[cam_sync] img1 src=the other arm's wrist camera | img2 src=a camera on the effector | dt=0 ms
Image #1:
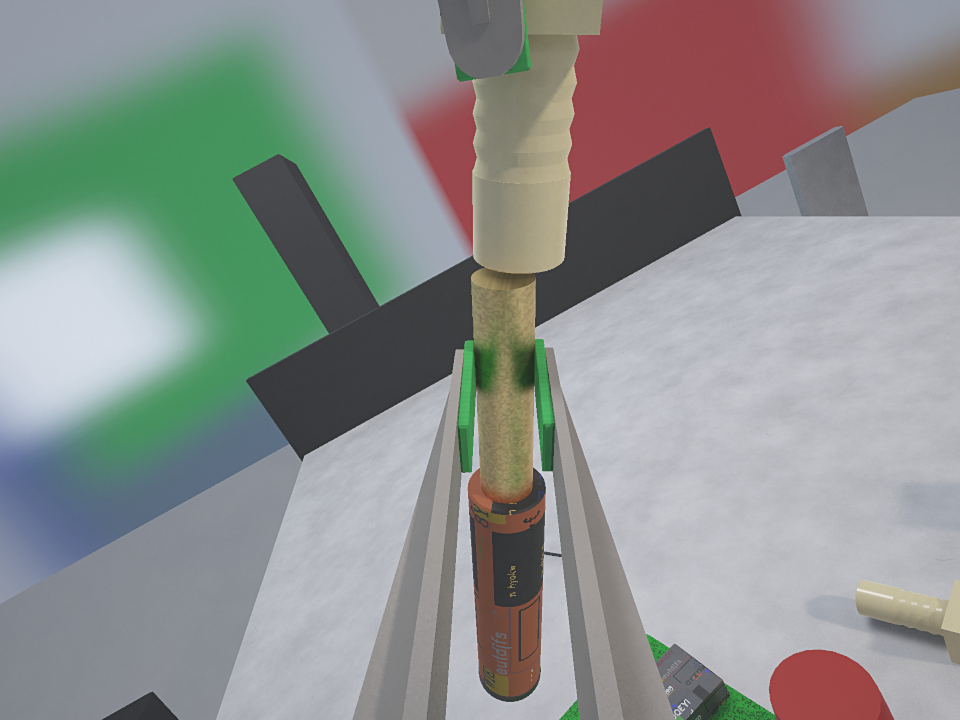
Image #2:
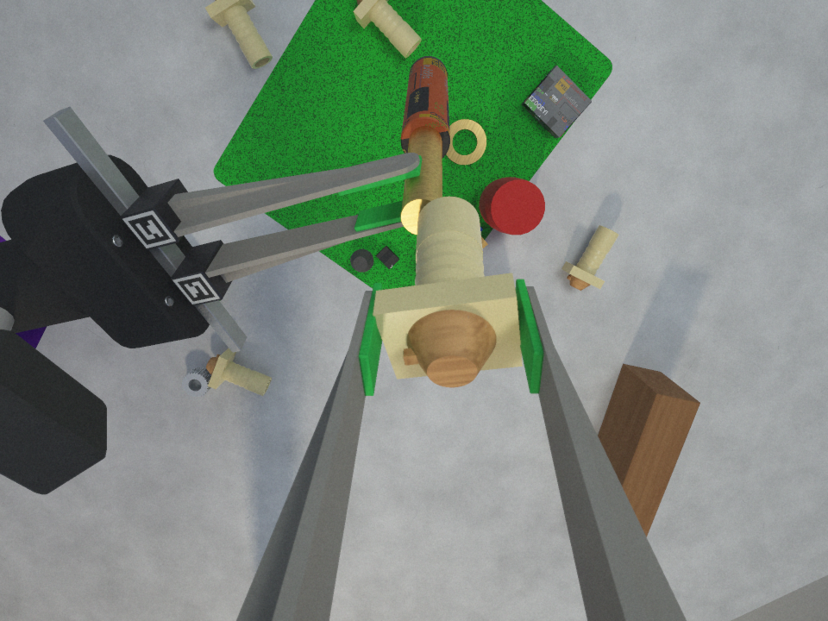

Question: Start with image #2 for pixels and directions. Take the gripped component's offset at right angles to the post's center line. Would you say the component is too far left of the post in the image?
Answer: No

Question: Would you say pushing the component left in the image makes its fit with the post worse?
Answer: No

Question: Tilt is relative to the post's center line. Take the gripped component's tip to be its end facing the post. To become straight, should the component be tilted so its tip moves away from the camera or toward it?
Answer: It should be tilted so its tip moves away from the camera.

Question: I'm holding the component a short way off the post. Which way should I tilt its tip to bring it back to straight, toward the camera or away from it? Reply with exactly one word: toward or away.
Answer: away

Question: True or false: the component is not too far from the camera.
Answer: False

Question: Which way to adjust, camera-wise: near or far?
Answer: Near.
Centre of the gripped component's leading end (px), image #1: (518, 256)
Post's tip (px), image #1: (503, 276)
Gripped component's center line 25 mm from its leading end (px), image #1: (522, 148)
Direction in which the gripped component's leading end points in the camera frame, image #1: [0.00, 0.86, 0.52]
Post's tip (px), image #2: (421, 217)
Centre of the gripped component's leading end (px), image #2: (448, 223)
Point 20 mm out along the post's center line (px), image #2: (420, 250)
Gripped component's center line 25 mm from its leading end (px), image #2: (449, 267)
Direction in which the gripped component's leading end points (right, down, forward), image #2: [0.03, -0.70, 0.72]
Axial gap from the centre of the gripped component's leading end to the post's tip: 1.6 mm
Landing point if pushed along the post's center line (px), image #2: (448, 220)
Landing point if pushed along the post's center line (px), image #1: (518, 262)

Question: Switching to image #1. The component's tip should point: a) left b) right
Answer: b

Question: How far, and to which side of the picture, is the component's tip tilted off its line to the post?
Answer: 2° to the left
